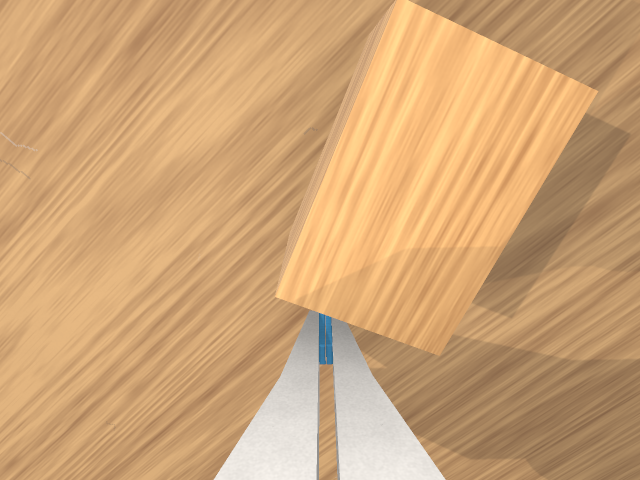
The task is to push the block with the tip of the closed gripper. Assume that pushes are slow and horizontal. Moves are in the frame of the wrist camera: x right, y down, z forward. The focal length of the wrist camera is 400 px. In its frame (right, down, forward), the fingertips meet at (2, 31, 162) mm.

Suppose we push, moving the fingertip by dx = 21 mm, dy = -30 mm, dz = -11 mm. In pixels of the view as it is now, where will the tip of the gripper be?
(381, 243)

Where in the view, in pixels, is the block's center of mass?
(401, 181)

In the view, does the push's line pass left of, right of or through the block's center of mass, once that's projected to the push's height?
Right of it

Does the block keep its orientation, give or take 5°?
No
